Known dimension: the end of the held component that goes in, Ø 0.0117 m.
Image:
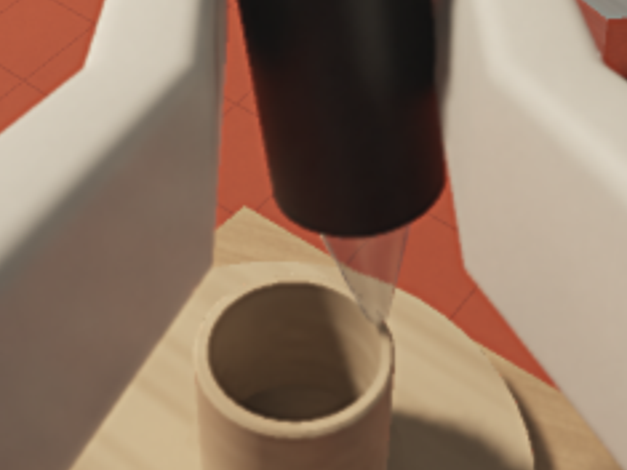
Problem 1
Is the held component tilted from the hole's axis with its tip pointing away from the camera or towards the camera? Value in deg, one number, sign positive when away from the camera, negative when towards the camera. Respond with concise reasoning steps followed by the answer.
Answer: If it were straight, the held component would be seen about 41° from end-on
It's seen about 44° from end-on
Its rear end leans 44 - 41 = 3° away from the camera, so its tip points towards the camera
Final answer: -3
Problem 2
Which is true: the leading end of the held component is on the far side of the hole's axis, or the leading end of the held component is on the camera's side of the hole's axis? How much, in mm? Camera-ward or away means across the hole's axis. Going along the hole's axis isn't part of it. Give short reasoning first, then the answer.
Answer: Tip at (377, 315), hole at (294, 347)
Gap along the axis ≈ 1.5 mm
Pushed straight in, it lands at (376, 325)
Its miss has a component of 26.5 px away from the camera
Scale that way ≈ 7.76 px/mm
Offset = 26.5 / 7.76 = 3.4 mm
Final answer: 3.4 mm to the far side
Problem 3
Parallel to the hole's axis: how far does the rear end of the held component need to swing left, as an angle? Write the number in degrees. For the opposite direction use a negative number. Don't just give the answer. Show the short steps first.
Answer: Tip at (377, 315)
30 mm back along its center line: (345, 79)
If it were straight, that would be at (391, 87)
The difference has a component of 46.4 px left
At about 11.22 px/mm, that's 46.4 / 11.22 = 4.1 mm
Its rear end leans asin(4.1 / 30) = 8° that way, so its tip points right
Final answer: -8
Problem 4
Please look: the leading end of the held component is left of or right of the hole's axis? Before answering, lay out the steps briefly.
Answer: Tip at (377, 315), hole at (294, 347)
Gap along the axis ≈ 1.5 mm
Pushed straight in, it lands at (376, 325)
Its miss has a component of 81.5 px right
Scale that way ≈ 9.76 px/mm
Offset = 81.5 / 9.76 = 8.4 mm
Final answer: right
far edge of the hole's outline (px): (298, 281)
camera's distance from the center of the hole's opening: 12.9 cm
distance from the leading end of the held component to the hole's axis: 9.0 mm
